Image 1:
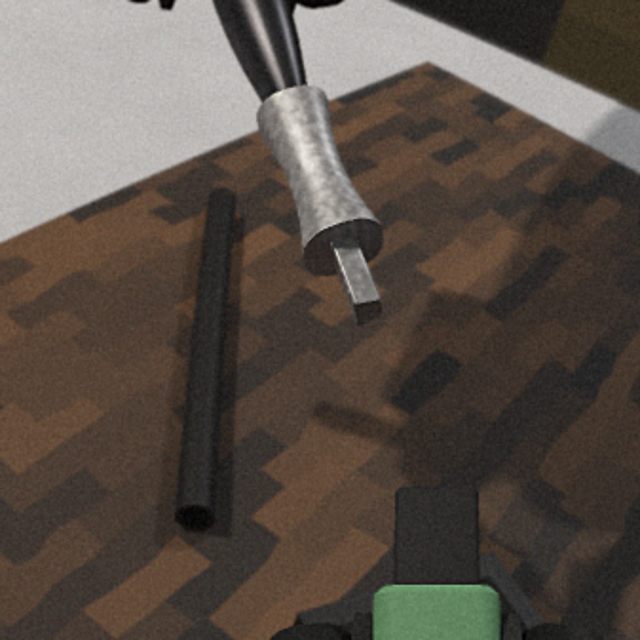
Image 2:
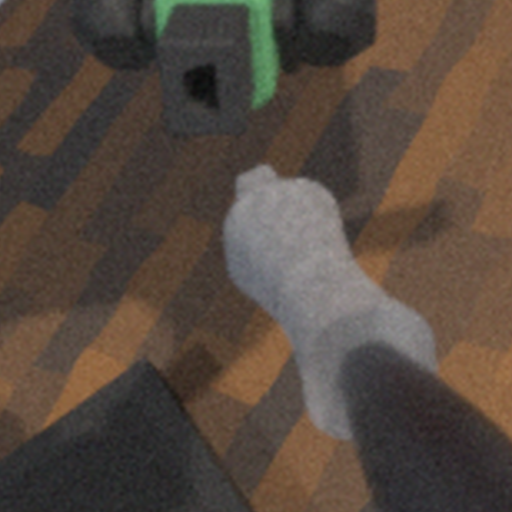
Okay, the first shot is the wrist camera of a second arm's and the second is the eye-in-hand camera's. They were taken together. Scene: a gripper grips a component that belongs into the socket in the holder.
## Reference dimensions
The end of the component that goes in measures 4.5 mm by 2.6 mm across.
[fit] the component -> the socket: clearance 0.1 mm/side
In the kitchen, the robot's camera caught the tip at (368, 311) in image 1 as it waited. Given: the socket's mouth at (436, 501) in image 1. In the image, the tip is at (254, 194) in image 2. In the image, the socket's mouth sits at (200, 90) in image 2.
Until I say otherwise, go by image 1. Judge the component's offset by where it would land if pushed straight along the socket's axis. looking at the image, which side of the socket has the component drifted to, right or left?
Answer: left

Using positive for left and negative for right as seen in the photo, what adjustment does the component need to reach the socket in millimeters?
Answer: -6.2 mm

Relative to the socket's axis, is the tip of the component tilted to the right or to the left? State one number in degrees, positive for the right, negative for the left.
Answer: 21

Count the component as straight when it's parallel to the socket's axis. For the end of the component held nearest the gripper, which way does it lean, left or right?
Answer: left

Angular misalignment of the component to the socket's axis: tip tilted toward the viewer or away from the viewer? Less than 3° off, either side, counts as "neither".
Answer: neither
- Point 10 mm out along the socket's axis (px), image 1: (436, 392)
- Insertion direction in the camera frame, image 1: [0.00, 0.83, -0.56]
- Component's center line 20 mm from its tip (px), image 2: (343, 332)
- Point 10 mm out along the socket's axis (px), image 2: (182, 145)
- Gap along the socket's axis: 18.1 mm
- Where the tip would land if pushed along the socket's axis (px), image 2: (277, 88)
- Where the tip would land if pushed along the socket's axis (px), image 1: (361, 500)
